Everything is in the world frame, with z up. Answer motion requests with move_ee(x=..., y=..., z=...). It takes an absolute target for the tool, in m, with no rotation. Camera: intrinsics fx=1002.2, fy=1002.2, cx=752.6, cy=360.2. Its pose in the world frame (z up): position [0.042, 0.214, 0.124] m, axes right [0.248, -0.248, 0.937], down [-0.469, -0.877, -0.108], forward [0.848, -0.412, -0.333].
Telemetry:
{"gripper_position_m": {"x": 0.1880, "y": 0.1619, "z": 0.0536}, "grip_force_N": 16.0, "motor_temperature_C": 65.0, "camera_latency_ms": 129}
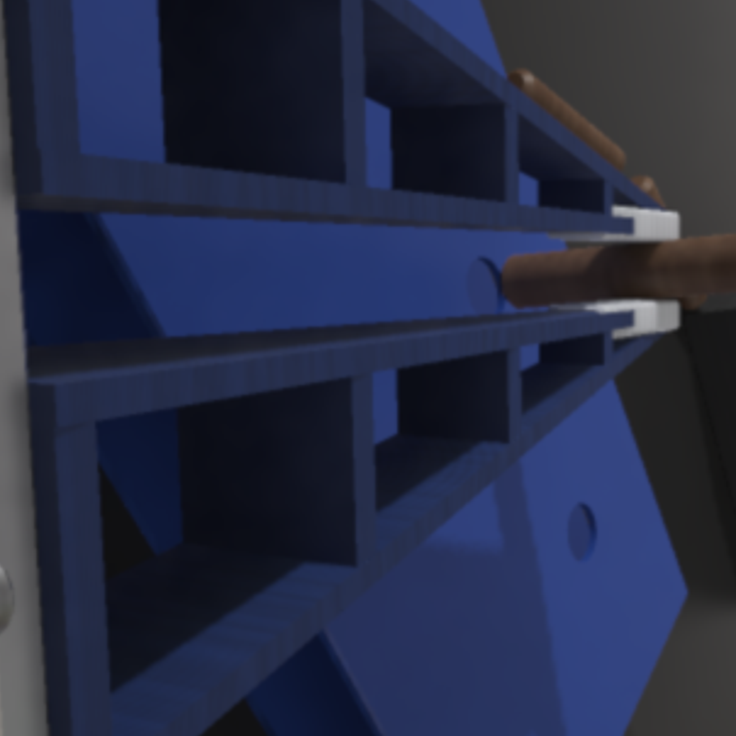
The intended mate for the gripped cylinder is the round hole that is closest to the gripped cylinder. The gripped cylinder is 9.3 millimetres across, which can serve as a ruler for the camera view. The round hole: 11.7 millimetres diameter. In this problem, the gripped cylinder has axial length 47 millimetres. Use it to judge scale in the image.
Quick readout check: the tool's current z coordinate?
0.0536 m
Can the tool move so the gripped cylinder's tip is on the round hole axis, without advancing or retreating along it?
move_ee(x=0.1908, y=0.1604, z=0.0536)
